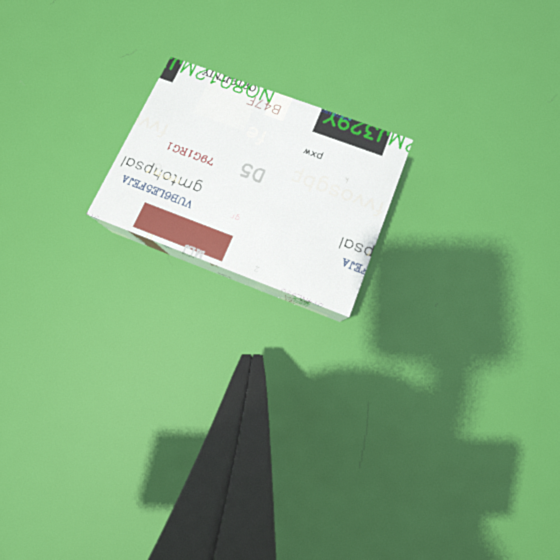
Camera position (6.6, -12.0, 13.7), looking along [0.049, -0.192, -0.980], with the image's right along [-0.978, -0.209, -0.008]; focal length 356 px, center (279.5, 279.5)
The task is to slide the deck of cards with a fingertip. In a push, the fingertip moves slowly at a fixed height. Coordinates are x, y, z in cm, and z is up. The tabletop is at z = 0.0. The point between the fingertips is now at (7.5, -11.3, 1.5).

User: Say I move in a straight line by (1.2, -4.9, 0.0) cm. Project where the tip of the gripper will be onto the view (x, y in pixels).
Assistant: (250, 223)

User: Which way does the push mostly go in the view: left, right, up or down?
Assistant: up

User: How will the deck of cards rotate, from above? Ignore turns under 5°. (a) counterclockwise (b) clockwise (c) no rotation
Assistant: c

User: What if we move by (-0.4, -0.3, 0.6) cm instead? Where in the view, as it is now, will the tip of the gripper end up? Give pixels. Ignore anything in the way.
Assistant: (265, 363)

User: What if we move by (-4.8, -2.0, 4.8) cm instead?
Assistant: (483, 332)

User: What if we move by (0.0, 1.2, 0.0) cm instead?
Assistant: (244, 404)

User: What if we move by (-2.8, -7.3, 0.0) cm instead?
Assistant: (370, 186)

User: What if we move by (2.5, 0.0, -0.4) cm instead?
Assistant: (184, 351)
